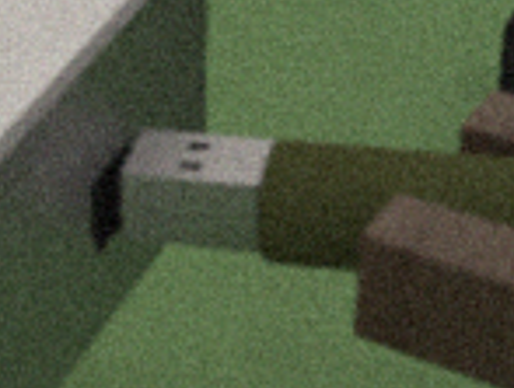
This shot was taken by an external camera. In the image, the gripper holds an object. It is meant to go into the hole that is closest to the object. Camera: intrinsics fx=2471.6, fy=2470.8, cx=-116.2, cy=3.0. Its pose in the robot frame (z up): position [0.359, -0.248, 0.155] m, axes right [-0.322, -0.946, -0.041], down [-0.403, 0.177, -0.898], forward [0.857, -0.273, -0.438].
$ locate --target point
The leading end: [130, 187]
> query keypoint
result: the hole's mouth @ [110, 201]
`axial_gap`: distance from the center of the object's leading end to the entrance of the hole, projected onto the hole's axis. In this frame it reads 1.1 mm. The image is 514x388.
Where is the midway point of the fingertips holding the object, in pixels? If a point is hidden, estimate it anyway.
[426, 208]

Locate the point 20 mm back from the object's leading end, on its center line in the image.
[363, 208]

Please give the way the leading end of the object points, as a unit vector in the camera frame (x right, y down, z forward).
[-0.95, -0.07, 0.32]

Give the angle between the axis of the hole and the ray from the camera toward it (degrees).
71

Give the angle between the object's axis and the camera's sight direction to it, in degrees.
78

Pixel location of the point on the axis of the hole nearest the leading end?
[121, 204]

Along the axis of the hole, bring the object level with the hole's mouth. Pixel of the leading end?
[119, 185]

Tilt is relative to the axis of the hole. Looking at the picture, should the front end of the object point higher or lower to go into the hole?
higher

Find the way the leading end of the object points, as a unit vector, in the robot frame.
[0.60, 0.80, -0.04]

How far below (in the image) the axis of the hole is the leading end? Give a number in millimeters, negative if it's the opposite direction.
-1.5

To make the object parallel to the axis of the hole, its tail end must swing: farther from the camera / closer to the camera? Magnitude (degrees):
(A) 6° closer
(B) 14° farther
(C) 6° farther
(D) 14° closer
A

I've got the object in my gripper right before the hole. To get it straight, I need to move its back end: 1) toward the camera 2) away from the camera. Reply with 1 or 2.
1

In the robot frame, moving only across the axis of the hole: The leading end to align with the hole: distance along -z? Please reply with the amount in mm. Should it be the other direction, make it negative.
0.5

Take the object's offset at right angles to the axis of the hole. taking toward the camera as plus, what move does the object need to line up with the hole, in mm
+1.6 mm

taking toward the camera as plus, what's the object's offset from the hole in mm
-1.6 mm

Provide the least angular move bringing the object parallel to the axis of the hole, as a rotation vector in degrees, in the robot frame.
[2, -2, -9]
